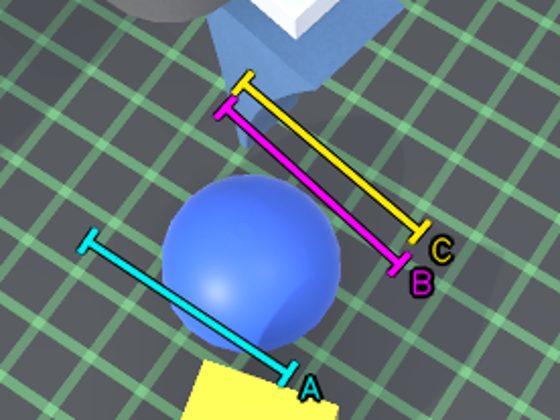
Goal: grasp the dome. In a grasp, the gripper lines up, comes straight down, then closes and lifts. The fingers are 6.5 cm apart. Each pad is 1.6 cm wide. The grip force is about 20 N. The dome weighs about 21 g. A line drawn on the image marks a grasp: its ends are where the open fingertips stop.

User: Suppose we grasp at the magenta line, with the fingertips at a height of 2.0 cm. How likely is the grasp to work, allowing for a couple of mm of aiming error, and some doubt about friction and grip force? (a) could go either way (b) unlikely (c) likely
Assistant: b
